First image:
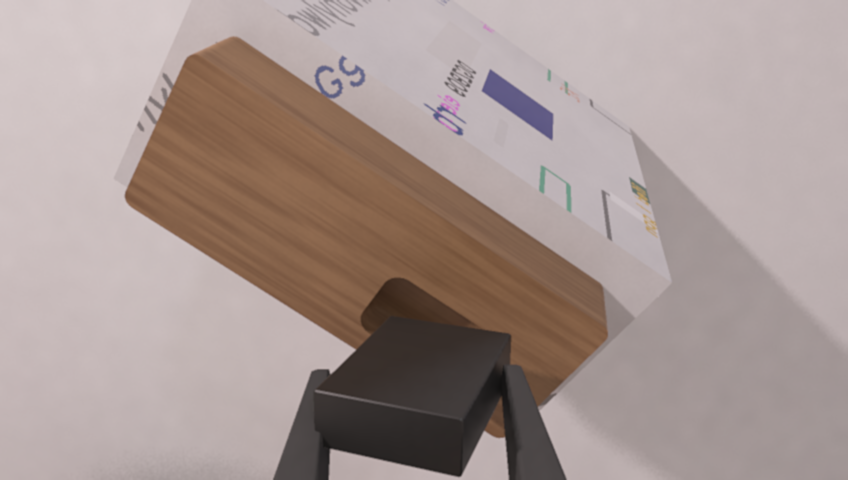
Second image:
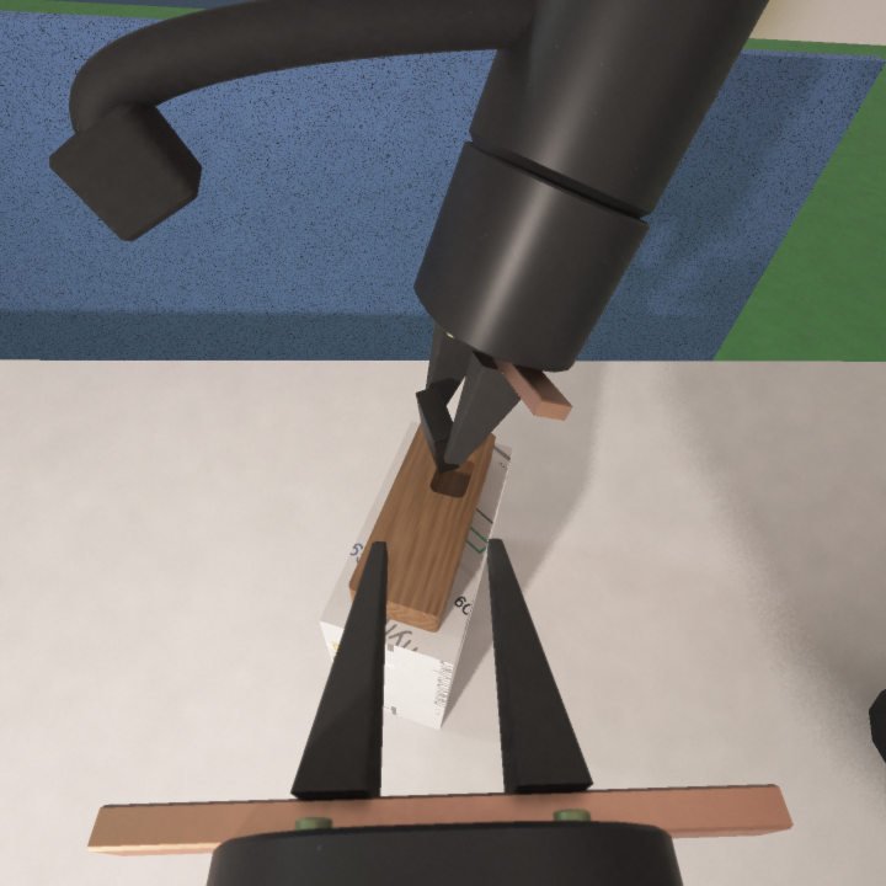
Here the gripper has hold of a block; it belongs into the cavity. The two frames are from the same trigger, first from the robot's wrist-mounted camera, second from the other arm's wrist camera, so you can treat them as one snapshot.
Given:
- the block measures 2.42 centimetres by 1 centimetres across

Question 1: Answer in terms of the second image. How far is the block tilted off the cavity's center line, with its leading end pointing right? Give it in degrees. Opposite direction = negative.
5.4
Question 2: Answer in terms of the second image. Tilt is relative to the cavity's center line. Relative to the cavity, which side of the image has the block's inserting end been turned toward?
Right
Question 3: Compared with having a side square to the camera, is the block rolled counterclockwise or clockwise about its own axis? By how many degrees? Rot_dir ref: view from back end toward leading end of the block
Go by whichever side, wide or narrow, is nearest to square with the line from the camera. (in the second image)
counterclockwise, 11.6°
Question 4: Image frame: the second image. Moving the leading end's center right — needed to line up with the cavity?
yes
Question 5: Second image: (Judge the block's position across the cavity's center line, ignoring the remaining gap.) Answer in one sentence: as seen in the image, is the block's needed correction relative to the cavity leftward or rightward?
Its needed correction is rightward.
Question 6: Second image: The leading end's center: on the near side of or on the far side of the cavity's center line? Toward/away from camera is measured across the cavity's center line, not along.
far side
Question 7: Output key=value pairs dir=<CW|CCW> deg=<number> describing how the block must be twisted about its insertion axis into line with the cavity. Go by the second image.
dir=CW deg=35.2
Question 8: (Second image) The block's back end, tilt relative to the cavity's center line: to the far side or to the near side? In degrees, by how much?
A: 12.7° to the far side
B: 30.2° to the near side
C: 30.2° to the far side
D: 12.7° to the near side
D
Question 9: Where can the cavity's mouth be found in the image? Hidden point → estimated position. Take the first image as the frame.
(434, 337)
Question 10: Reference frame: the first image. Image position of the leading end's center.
(448, 348)
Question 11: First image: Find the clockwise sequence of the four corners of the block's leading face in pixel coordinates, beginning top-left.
(389, 315), (511, 333), (509, 382), (389, 361)
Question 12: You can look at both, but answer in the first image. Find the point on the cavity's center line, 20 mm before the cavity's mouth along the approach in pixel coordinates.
(417, 399)
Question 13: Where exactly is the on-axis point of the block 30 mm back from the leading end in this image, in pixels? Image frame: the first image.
(387, 429)
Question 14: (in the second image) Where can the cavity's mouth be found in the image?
(454, 469)
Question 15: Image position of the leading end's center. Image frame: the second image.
(440, 448)
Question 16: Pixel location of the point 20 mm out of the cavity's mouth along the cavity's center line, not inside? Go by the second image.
(458, 441)
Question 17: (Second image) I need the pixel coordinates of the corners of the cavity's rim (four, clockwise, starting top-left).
(447, 440), (479, 449), (463, 500), (427, 490)
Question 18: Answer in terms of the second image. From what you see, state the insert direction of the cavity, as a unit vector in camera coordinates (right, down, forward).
[-0.06, 0.64, 0.76]
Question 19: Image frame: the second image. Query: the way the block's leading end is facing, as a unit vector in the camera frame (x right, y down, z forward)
[0.06, 0.47, 0.88]
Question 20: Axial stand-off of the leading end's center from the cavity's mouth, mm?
11.6 mm
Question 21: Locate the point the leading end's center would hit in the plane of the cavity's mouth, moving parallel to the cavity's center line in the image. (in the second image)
(439, 464)
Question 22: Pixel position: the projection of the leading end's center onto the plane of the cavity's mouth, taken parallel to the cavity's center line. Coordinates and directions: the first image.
(456, 314)
